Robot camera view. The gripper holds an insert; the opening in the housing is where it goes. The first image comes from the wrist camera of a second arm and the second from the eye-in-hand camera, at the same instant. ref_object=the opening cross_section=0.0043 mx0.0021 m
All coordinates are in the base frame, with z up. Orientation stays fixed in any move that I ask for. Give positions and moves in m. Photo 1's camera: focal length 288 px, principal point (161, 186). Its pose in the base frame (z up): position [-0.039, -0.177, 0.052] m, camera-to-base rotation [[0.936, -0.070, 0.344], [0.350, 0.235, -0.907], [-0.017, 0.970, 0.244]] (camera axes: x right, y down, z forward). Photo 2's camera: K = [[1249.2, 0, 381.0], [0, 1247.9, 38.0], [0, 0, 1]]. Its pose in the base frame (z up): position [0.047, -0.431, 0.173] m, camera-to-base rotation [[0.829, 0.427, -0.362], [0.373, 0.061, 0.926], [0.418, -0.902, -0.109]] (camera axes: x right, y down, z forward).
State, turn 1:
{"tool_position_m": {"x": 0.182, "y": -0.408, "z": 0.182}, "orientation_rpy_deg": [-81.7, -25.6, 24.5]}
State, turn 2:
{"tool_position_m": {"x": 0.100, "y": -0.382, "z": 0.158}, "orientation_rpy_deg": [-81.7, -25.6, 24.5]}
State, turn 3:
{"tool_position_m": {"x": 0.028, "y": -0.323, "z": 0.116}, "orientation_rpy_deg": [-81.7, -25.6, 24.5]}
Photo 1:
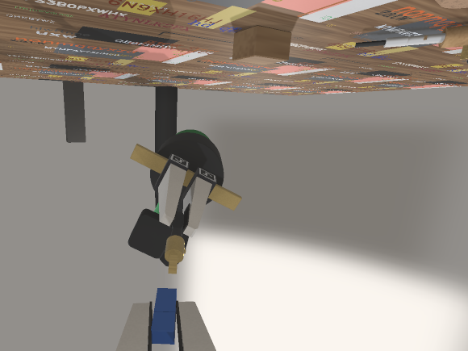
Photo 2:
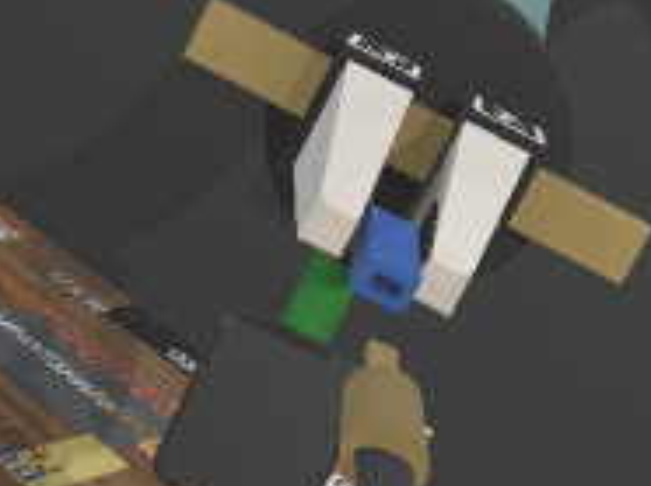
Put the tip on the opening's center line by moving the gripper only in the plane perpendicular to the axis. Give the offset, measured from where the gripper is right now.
{"x": -0.001, "y": -0.001, "z": 0.005}

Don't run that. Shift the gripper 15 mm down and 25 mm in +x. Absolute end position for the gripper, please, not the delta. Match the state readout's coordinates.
{"x": 0.053, "y": -0.323, "z": 0.101}

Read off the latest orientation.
[-81.7, -25.6, 24.5]

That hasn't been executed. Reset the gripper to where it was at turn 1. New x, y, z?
{"x": 0.182, "y": -0.408, "z": 0.182}
